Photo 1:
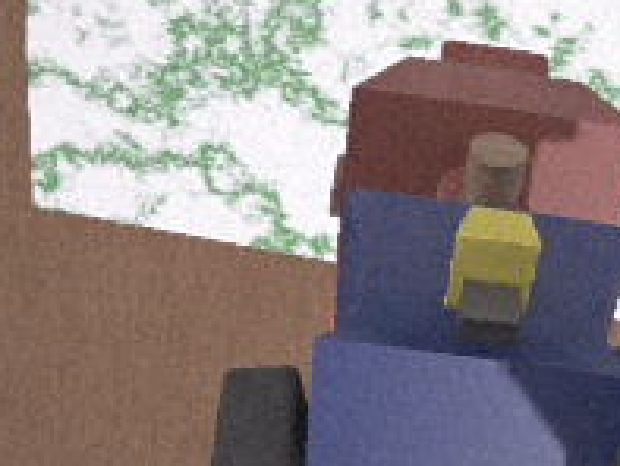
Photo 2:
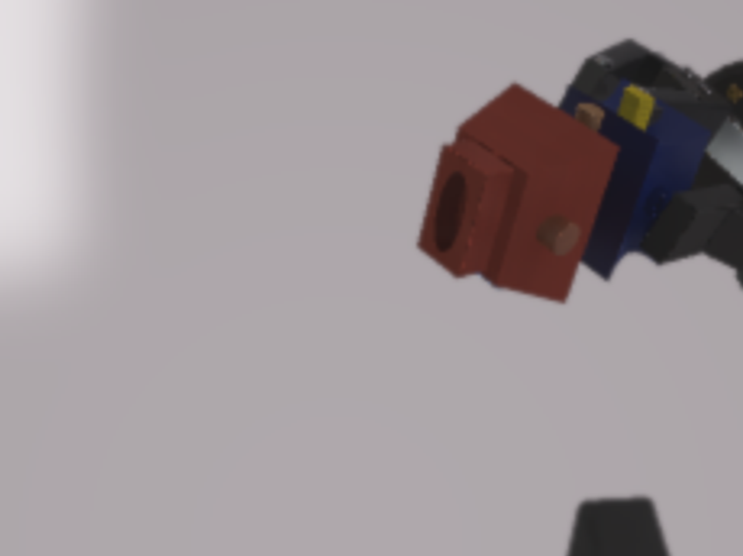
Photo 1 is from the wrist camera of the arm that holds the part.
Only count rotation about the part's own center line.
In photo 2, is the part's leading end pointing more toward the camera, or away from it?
toward

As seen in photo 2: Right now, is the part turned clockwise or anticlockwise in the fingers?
anticlockwise

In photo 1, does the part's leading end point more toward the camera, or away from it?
away

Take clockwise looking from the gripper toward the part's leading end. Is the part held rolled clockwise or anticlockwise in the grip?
clockwise

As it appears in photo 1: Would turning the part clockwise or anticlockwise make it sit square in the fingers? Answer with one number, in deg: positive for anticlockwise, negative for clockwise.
+12

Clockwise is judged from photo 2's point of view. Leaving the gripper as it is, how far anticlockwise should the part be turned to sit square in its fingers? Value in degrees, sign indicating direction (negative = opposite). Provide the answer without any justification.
-12
